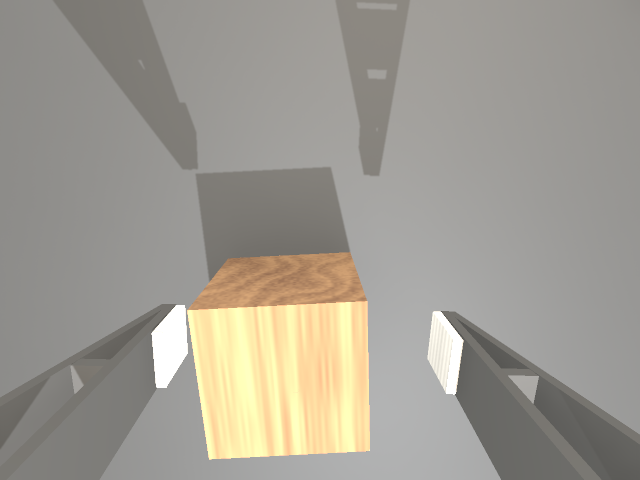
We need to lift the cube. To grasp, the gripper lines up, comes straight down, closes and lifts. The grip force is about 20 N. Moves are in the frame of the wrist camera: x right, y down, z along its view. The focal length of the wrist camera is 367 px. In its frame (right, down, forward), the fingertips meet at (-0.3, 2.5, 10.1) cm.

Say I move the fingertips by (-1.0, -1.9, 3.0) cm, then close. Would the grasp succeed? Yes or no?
No

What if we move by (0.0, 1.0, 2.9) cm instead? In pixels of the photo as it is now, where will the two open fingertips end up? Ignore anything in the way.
(216, 336) and (405, 341)

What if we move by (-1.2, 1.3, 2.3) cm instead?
(176, 352) and (374, 357)
